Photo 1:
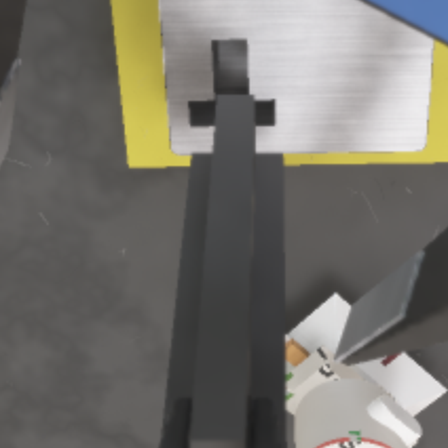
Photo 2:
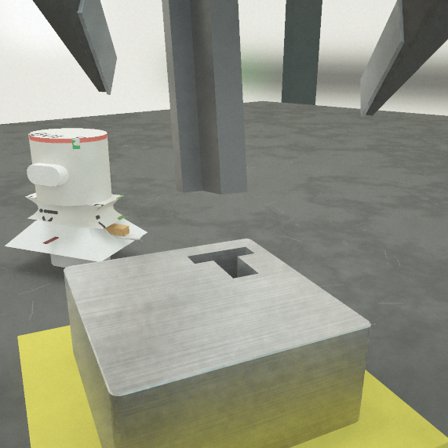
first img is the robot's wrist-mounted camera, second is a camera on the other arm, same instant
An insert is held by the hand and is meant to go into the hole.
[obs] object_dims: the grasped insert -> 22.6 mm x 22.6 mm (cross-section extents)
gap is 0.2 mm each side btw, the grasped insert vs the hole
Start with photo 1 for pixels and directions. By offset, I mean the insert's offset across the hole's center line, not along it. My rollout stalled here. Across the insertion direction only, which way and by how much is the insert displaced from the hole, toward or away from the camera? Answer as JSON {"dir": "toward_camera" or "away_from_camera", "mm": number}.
{"dir": "away_from_camera", "mm": 4}
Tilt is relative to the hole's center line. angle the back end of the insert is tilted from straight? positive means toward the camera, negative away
-9°
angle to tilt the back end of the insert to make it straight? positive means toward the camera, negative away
+9°
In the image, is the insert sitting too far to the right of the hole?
Yes
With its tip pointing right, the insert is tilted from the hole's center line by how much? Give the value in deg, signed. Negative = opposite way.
-1
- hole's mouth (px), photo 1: (231, 83)
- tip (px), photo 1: (237, 136)
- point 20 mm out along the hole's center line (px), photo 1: (228, 112)
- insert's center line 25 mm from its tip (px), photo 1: (234, 195)
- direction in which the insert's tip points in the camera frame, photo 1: [0.00, -0.71, 0.71]
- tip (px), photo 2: (220, 190)
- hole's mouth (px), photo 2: (230, 262)
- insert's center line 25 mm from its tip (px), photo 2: (215, 112)
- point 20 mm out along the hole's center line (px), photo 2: (231, 206)
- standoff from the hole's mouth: 24 mm
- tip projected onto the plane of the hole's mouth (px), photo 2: (219, 259)
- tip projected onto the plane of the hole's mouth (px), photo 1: (239, 100)
